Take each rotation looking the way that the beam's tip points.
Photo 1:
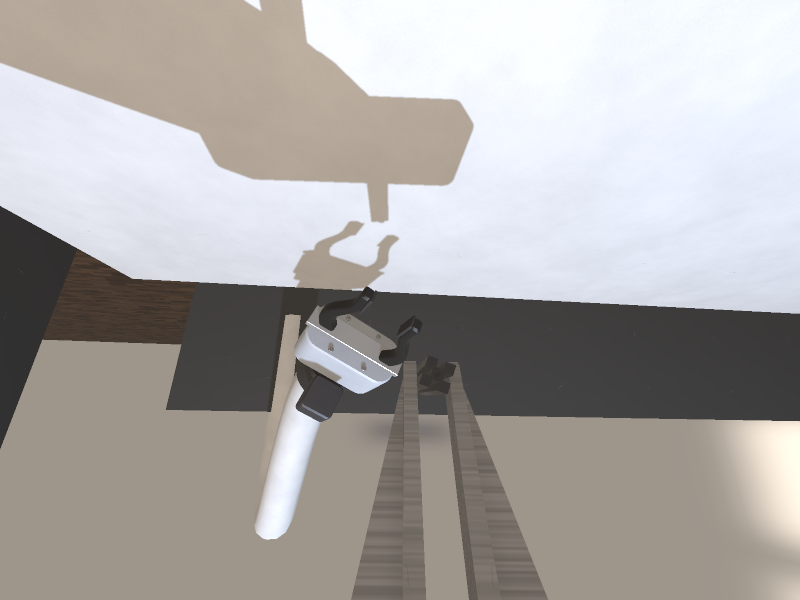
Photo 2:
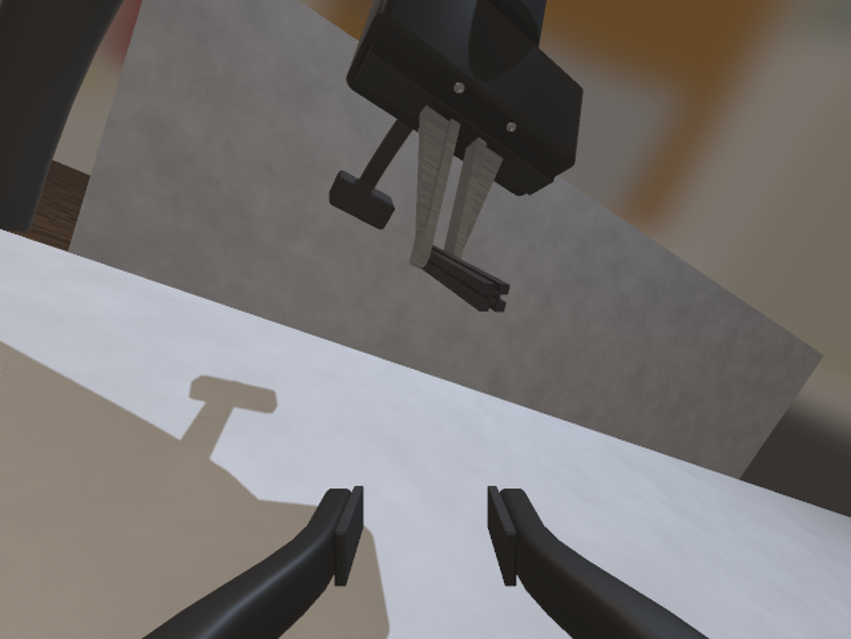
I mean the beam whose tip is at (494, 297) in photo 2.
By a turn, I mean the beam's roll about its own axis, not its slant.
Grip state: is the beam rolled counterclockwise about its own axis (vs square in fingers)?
no
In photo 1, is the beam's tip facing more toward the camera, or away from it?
away
